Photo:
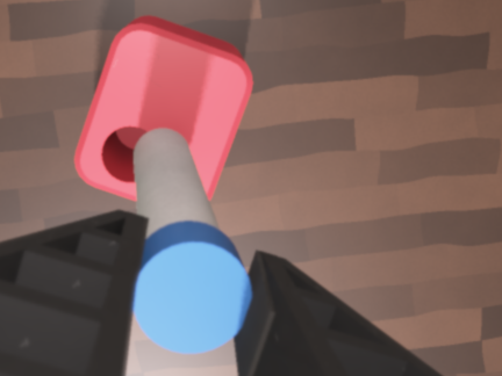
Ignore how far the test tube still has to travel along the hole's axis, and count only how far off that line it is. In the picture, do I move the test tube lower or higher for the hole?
Move it lower in the picture.
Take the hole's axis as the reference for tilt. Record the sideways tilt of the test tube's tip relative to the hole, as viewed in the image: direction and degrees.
Left, 5°
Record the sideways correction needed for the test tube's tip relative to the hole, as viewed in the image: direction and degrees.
Right, 5°
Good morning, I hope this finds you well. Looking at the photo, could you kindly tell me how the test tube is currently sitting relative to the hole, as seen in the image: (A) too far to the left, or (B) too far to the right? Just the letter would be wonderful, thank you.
B
